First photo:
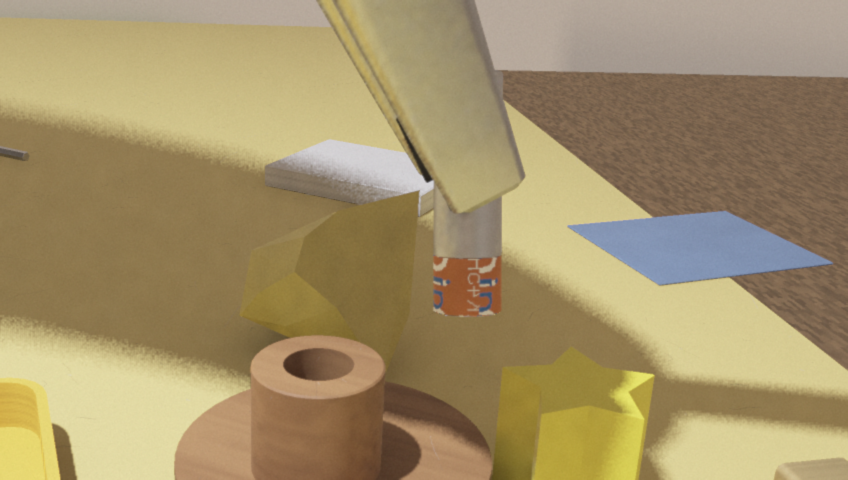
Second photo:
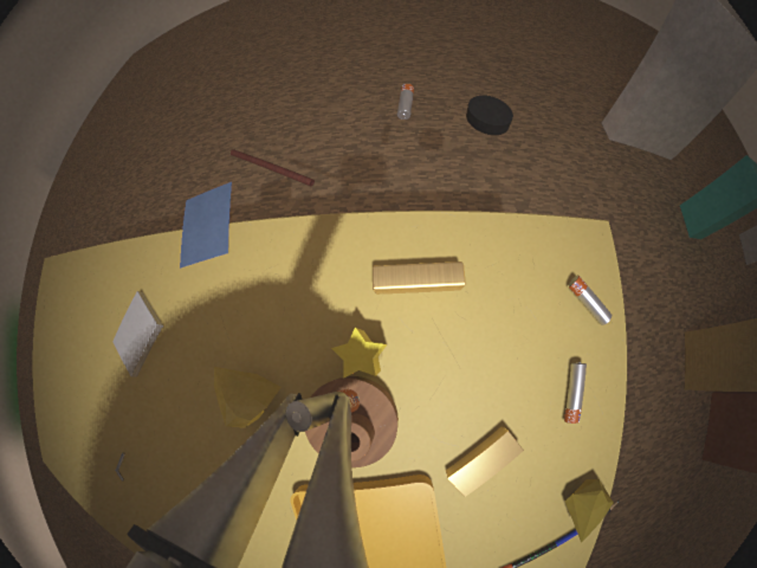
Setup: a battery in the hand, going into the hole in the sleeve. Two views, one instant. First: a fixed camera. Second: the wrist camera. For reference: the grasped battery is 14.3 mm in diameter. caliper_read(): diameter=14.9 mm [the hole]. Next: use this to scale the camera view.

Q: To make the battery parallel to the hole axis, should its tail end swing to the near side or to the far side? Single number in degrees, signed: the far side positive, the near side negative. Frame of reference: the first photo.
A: -15
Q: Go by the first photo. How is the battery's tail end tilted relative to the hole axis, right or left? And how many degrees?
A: Left, 3°
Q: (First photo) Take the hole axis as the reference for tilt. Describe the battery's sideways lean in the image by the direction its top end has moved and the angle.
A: Left, 3°
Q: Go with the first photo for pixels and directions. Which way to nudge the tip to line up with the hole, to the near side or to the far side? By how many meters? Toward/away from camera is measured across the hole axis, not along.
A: Near side, 0.0040 m
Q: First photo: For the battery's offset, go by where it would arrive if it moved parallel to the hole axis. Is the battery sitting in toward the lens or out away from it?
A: out
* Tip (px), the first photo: (467, 311)
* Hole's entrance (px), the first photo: (318, 364)
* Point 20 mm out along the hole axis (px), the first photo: (320, 275)
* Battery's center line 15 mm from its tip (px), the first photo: (467, 240)
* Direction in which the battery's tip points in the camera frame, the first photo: [0.00, 1.00, 0.09]
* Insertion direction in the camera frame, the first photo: [-0.06, 0.94, 0.34]
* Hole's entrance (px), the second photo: (348, 442)
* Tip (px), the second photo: (348, 400)
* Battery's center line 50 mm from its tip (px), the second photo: (297, 416)
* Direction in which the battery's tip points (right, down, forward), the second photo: [0.37, 0.22, 0.90]
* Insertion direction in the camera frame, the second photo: [0.12, 0.23, 0.97]
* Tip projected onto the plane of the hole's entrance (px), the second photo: (352, 397)
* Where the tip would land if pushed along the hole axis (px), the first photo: (463, 362)
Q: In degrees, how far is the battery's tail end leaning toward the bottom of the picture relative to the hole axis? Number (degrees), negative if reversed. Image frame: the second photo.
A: 0
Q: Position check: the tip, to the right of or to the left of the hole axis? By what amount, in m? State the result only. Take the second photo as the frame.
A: Right, 0.0028 m
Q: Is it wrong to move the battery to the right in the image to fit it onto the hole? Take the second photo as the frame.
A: Yes
